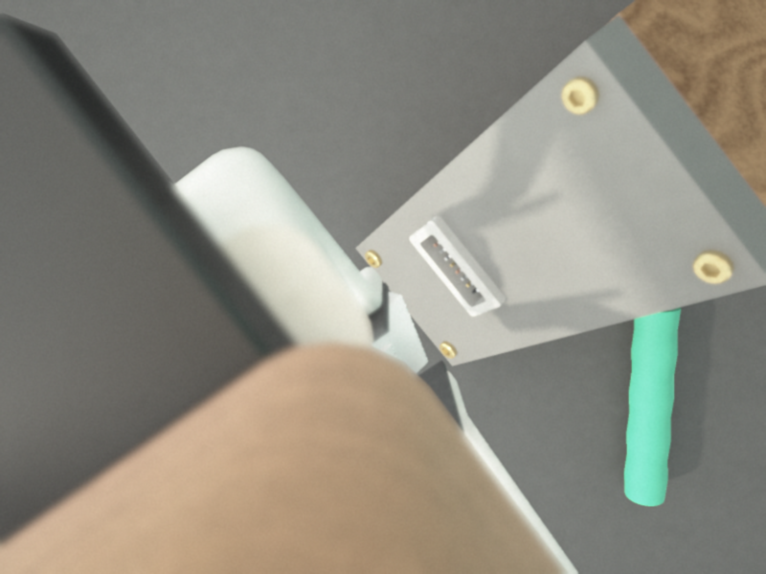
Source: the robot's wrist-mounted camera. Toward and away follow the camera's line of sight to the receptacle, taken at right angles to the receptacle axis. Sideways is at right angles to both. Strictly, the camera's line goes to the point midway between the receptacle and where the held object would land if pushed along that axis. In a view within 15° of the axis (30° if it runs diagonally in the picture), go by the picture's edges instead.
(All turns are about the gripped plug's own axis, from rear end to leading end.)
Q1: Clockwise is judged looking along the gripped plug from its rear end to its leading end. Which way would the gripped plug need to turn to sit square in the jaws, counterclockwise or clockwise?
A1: counterclockwise
